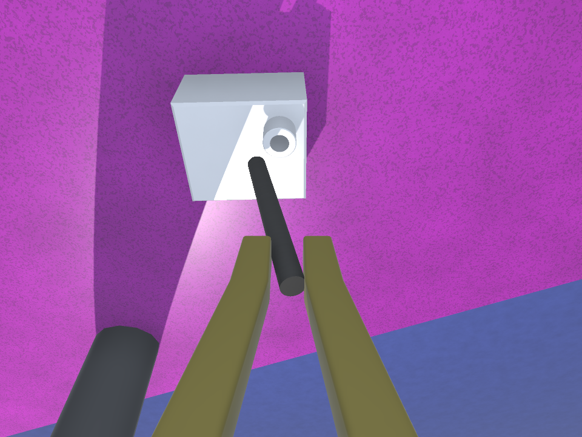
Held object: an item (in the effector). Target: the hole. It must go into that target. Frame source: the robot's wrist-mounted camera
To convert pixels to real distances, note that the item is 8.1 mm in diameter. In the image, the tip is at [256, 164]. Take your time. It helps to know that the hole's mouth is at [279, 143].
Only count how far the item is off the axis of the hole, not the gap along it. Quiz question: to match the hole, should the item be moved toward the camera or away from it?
Toward it
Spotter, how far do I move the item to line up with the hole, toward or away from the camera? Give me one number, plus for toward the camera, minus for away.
+7 mm
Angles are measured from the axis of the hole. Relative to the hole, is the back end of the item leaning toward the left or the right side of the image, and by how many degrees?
Toward the right side, 10.4 degrees
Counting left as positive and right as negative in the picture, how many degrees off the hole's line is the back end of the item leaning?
-10.4°
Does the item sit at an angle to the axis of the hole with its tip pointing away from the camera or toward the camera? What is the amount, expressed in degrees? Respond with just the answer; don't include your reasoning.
6.0° away
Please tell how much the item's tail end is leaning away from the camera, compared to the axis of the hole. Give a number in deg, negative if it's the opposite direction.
-6.0
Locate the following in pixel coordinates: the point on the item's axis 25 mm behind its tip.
[265, 192]
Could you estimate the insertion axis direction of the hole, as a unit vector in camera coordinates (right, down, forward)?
[-0.02, -0.65, 0.76]
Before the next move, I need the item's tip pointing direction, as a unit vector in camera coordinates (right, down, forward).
[-0.21, -0.57, 0.80]
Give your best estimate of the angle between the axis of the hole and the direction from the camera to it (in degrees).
29.7
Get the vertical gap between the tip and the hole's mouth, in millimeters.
8
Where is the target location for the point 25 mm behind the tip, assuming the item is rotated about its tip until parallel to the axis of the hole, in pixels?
[253, 197]
